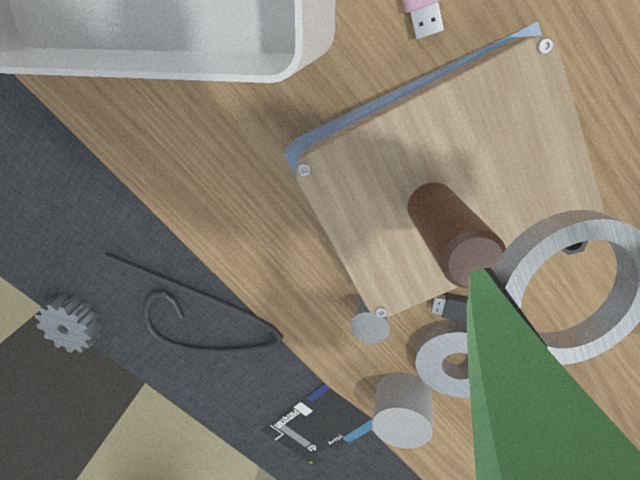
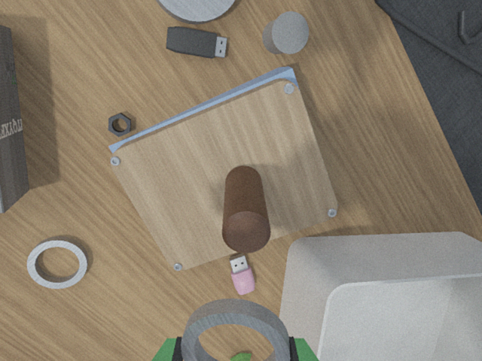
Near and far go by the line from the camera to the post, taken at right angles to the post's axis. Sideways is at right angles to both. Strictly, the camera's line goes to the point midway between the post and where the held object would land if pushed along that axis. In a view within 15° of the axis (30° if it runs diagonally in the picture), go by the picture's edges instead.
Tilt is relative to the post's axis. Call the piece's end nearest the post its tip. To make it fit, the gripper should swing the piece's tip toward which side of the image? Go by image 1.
Right
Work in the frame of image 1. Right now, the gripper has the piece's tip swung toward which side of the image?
Left
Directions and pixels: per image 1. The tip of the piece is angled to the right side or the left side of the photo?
It is angled to the left side.
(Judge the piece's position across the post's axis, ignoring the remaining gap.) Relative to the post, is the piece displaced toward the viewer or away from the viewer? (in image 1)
Toward the viewer
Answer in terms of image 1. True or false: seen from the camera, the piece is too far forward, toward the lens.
True
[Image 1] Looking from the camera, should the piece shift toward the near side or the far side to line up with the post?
Far side
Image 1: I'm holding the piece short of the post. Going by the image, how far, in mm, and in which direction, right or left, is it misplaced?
13.1 mm, right
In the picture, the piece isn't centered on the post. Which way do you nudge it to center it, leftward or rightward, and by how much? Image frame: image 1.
Leftward, 13.1 mm
